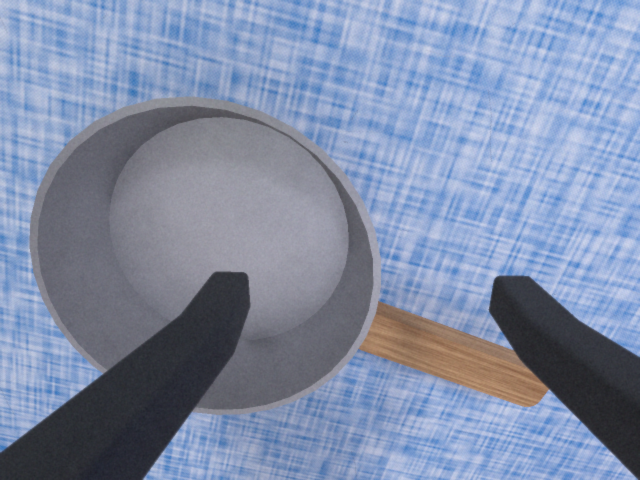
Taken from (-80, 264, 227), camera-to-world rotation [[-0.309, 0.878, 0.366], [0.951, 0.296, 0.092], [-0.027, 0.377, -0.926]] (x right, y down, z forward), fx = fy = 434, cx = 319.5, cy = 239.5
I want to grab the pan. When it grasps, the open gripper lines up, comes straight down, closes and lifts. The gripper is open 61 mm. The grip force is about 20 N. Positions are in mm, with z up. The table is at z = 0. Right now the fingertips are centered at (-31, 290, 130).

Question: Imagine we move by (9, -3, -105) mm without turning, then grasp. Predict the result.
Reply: It swings in the fingers, since they grip too far from its center of mass.

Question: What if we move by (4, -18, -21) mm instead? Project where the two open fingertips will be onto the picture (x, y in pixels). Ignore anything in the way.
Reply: (199, 252) and (405, 255)

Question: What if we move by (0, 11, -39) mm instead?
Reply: (302, 245) and (482, 247)

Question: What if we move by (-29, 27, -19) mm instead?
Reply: (381, 200) and (604, 202)

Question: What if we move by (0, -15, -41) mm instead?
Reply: (227, 219) and (407, 221)

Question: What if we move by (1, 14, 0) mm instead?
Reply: (299, 311) and (537, 314)

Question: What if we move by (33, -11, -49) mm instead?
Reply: (222, 291) and (381, 294)

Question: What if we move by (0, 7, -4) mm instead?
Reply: (276, 292) and (510, 296)
